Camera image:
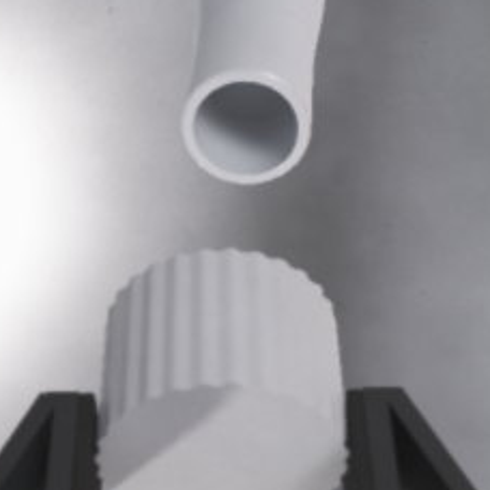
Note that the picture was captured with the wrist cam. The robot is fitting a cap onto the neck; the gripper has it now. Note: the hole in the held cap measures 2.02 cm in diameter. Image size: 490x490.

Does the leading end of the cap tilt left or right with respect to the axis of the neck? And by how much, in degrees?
5 degrees left
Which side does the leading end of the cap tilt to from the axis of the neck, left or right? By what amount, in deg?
5 degrees left
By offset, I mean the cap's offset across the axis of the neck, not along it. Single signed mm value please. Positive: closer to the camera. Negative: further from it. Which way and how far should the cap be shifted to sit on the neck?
-2.1
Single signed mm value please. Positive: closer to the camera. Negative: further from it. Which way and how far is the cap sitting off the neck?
2.1
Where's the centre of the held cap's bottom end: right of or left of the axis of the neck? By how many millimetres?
0.4 mm left
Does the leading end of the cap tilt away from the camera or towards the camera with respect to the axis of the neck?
Towards
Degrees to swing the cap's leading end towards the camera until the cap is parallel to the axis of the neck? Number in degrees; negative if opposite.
-7
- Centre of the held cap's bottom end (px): (220, 332)
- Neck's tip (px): (245, 129)
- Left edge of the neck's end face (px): (181, 122)
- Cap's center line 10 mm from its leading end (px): (221, 403)
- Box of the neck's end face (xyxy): [181, 70, 310, 184]
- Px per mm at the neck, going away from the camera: 6.3
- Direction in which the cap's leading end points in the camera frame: [-0.01, -0.77, 0.64]
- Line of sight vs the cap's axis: 48 degrees
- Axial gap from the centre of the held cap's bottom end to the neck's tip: 46.5 mm
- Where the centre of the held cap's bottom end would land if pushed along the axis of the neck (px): (244, 116)
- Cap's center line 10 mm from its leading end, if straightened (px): (213, 394)
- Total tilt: 9 degrees
